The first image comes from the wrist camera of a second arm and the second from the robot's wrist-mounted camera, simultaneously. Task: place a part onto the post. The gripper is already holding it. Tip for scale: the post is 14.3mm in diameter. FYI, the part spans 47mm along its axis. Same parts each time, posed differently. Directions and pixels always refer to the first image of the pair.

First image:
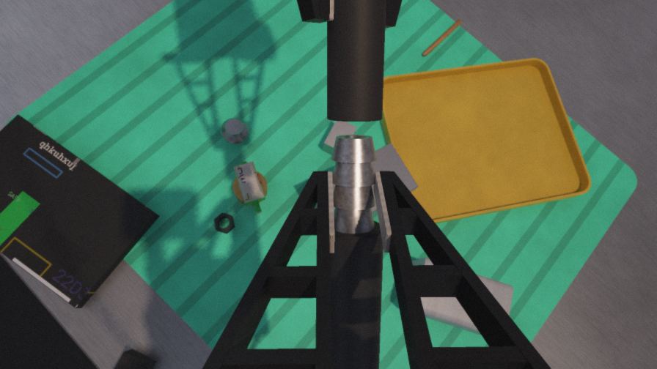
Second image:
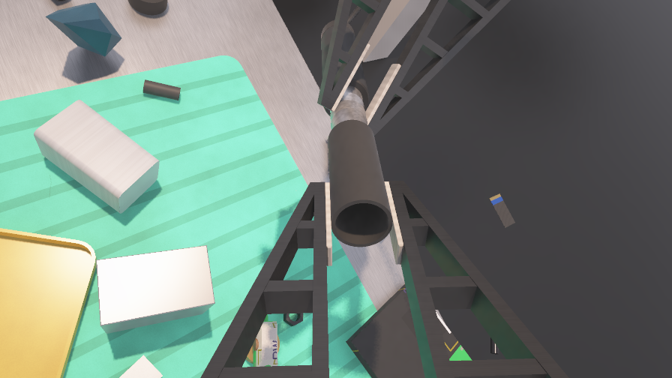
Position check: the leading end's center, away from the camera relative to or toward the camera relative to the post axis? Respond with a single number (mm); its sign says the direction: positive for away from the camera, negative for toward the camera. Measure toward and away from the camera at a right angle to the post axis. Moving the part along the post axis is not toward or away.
0.0
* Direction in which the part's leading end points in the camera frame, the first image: [0.00, 0.97, 0.24]

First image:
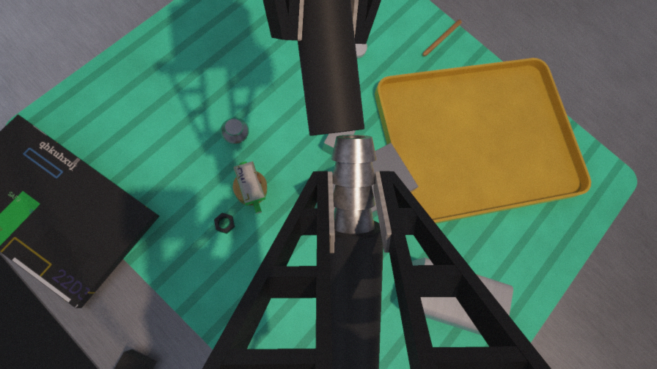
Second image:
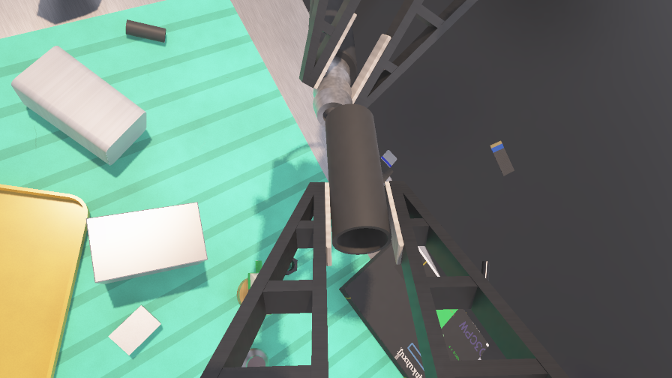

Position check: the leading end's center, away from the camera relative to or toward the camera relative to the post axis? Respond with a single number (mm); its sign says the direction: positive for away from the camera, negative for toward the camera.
-2.4
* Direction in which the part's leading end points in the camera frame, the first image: [0.12, 0.99, 0.12]

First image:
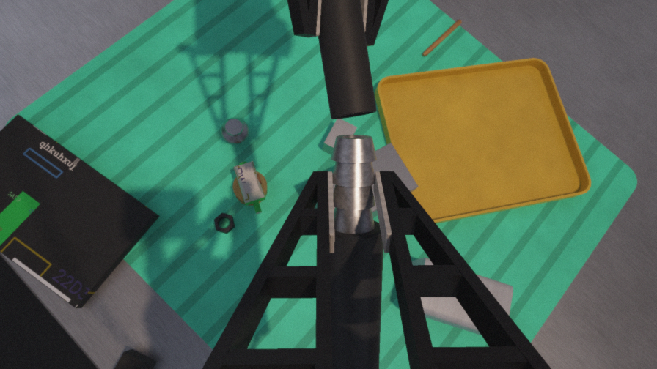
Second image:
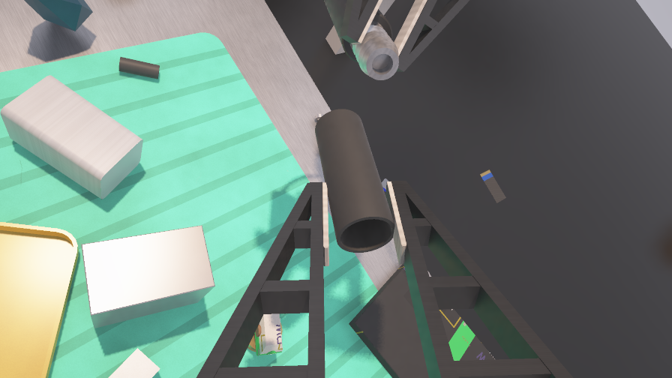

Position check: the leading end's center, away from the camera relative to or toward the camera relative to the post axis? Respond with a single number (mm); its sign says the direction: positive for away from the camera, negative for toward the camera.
25.6
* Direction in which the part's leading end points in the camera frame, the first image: [0.16, 0.98, 0.09]
